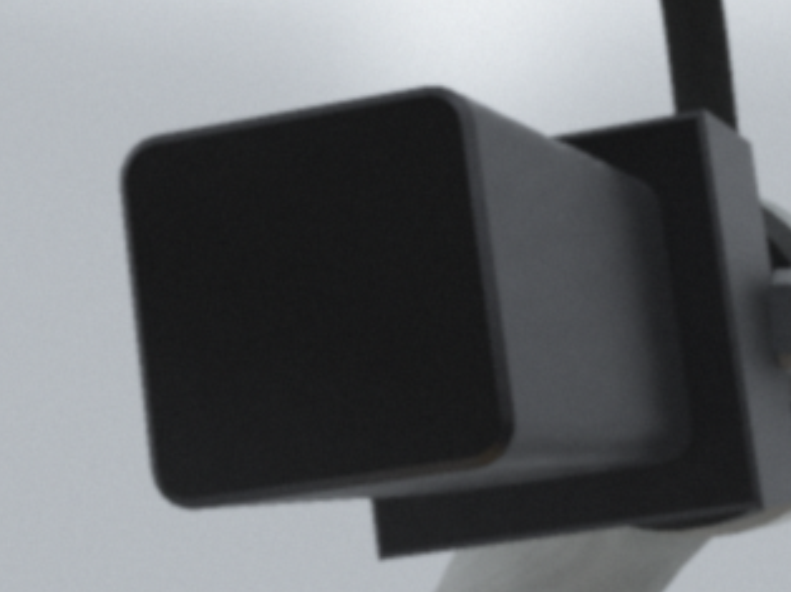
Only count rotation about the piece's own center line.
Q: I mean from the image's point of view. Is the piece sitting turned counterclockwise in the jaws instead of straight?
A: yes
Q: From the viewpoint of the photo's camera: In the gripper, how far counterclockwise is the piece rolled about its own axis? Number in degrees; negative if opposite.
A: 5
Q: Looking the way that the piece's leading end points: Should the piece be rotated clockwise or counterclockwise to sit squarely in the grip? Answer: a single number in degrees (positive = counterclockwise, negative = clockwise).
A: 5
